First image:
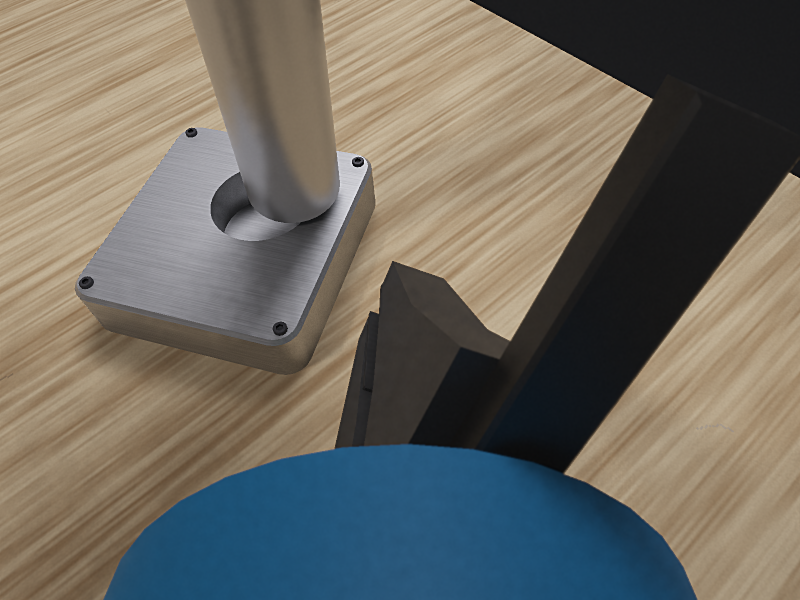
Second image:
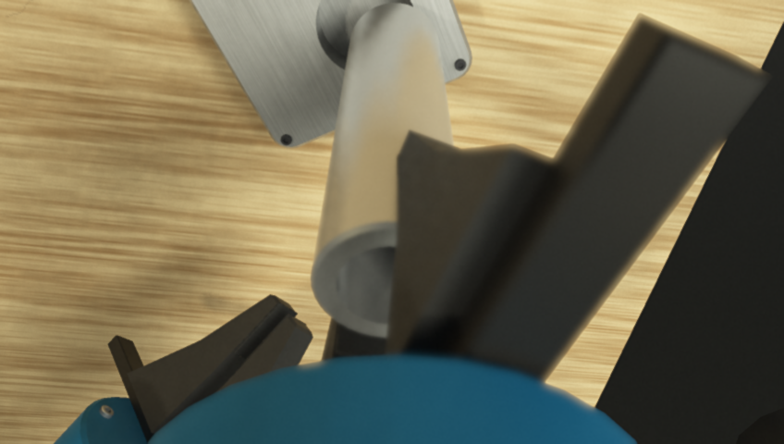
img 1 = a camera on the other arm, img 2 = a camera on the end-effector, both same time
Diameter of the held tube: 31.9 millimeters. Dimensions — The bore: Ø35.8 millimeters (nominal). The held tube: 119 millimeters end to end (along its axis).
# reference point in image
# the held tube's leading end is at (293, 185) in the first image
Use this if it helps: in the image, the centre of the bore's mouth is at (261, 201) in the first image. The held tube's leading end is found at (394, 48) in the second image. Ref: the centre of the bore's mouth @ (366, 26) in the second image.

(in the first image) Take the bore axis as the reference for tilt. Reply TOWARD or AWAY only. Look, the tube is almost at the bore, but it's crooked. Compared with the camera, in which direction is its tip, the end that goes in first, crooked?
AWAY
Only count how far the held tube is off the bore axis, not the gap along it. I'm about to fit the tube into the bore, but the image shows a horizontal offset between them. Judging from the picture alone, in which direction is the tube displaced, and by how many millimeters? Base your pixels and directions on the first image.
Right, 12.0 mm.
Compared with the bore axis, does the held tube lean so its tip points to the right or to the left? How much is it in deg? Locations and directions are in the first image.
1° left
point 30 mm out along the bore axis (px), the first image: (239, 133)
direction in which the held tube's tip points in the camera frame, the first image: [-0.01, 0.48, 0.88]
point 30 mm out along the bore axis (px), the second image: (365, 50)
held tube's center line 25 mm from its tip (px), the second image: (394, 78)
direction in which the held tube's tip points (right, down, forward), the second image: [0.01, -0.63, 0.78]
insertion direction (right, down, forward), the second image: [-0.03, -0.54, 0.84]
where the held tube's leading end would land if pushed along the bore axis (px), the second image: (393, 45)
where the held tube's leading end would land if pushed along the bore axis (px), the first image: (295, 193)
